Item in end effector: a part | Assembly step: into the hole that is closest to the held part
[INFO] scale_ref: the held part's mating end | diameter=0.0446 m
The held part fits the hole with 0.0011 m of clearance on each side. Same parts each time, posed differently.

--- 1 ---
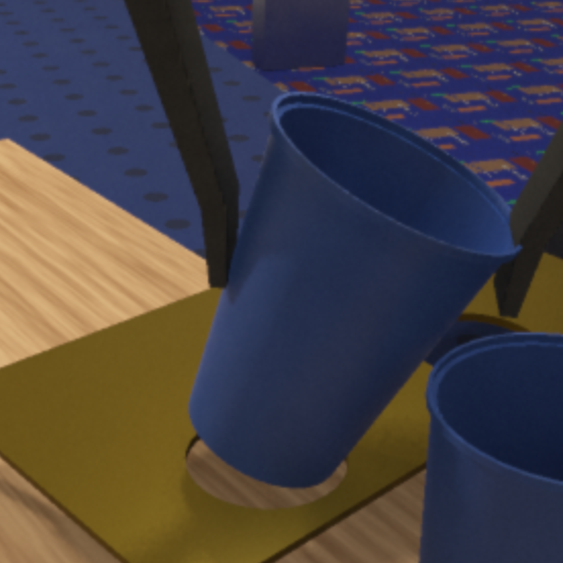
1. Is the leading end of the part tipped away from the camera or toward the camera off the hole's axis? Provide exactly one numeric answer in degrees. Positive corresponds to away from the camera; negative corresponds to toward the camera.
2
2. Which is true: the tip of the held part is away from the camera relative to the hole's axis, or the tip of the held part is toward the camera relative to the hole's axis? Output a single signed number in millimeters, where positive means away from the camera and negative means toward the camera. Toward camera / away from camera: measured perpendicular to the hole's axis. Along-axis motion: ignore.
-2
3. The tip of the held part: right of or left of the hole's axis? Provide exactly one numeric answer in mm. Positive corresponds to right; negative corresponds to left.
-1
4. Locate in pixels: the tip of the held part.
(264, 430)
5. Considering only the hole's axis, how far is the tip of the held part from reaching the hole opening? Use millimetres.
11 mm

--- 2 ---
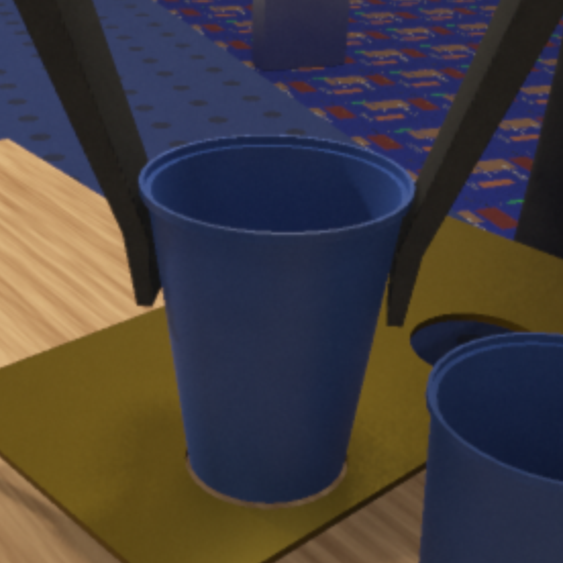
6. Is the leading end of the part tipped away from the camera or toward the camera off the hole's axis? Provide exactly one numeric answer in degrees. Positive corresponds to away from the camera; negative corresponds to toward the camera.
0
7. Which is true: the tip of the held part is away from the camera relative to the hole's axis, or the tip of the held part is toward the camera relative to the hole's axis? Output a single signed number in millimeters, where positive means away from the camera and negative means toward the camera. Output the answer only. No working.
0
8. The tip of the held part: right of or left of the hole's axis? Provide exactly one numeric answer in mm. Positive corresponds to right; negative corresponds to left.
0
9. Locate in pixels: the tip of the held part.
(266, 454)
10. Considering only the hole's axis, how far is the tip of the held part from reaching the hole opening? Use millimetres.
1 mm

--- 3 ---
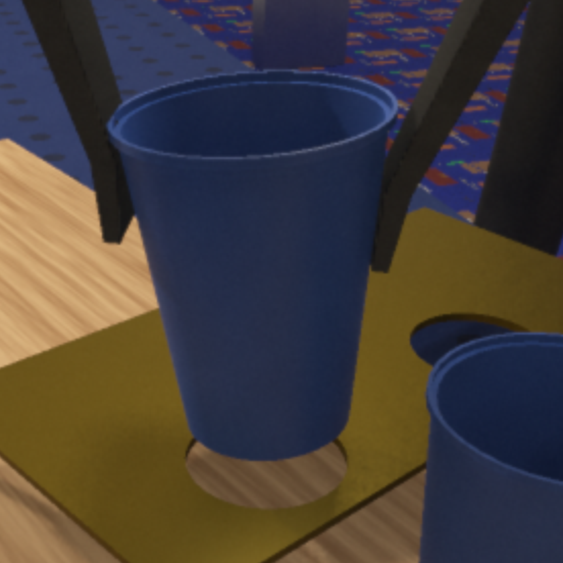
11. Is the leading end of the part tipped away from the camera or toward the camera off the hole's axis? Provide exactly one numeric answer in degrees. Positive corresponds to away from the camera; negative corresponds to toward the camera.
0
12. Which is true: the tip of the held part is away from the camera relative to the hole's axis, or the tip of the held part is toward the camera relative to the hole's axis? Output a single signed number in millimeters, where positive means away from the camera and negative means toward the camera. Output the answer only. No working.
0
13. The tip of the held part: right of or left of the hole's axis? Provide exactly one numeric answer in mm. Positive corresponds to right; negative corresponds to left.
0
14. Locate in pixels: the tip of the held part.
(268, 412)
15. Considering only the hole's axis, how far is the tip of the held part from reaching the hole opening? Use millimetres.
15 mm

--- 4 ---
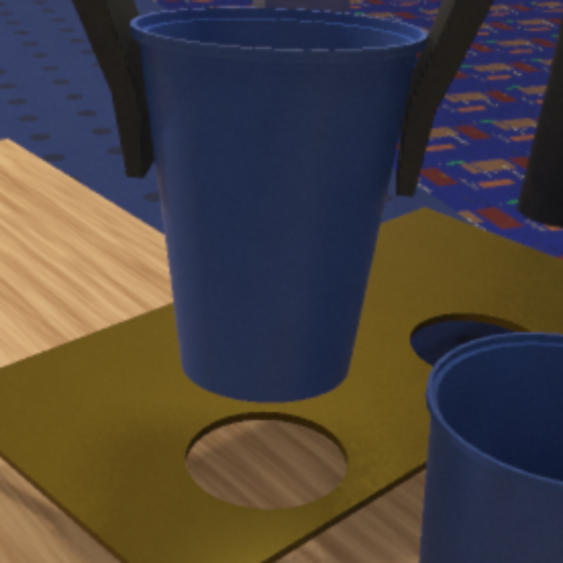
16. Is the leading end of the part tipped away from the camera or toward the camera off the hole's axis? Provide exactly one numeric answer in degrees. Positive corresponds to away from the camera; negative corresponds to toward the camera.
-4
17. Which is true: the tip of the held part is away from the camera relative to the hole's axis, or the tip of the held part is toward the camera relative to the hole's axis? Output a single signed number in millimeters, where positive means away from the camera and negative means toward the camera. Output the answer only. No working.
3
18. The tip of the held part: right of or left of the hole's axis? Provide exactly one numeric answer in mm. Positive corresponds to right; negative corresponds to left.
-1
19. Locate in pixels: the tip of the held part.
(265, 362)
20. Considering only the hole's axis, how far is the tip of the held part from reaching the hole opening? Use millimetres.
29 mm

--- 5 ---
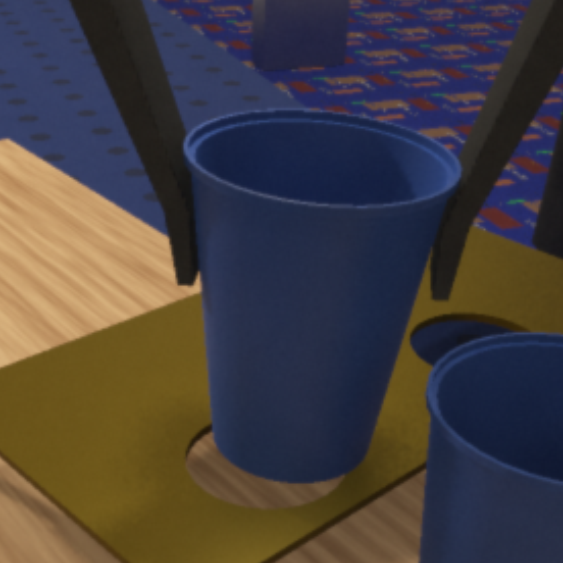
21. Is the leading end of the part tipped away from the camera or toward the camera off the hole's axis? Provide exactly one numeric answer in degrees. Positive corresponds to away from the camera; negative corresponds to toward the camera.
0
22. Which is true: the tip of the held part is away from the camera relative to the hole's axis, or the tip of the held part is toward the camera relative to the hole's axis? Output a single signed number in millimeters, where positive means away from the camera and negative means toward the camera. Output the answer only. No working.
3
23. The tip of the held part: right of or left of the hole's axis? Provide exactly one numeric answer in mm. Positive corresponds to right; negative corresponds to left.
7
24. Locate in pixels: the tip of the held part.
(291, 434)
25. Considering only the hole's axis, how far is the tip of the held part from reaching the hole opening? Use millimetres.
6 mm

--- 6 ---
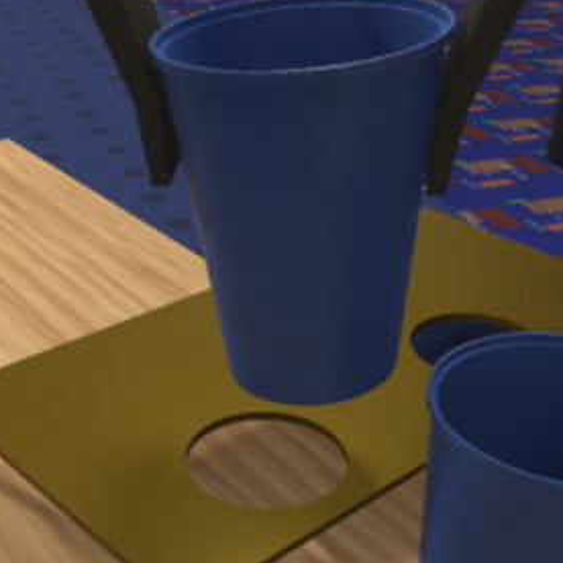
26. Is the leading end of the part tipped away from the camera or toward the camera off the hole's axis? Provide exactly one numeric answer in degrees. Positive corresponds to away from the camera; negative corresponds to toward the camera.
1
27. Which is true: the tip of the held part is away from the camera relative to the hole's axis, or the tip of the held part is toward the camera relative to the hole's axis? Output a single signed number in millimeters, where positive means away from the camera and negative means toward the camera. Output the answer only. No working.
4
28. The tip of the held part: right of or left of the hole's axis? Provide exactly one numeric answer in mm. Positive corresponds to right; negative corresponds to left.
11
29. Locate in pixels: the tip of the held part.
(312, 358)
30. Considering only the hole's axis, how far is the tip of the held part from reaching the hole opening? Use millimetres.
30 mm

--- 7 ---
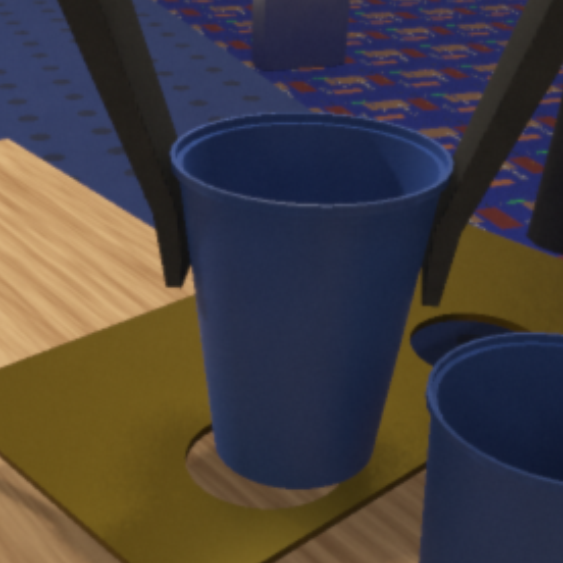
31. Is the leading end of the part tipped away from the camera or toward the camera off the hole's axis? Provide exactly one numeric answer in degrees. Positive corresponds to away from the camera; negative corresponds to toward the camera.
0
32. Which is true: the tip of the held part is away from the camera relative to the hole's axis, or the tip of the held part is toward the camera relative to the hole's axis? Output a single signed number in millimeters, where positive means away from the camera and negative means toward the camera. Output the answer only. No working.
-1
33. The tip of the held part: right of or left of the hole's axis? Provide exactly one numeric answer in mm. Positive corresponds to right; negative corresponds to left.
7
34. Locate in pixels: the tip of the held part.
(293, 440)
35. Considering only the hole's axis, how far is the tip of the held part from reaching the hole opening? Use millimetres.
7 mm

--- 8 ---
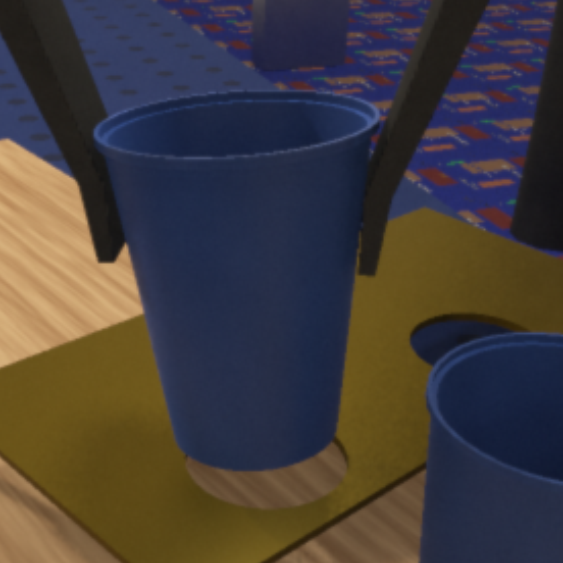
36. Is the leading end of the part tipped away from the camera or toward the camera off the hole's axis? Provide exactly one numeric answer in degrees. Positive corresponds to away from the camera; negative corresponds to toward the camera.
-4
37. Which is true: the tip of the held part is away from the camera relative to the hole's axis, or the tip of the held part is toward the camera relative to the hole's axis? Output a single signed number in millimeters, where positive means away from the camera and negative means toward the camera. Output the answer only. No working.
-4
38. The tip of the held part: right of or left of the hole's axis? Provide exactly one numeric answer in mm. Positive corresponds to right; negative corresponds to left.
-3
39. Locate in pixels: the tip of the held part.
(255, 426)
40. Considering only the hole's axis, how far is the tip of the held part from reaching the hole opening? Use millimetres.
13 mm
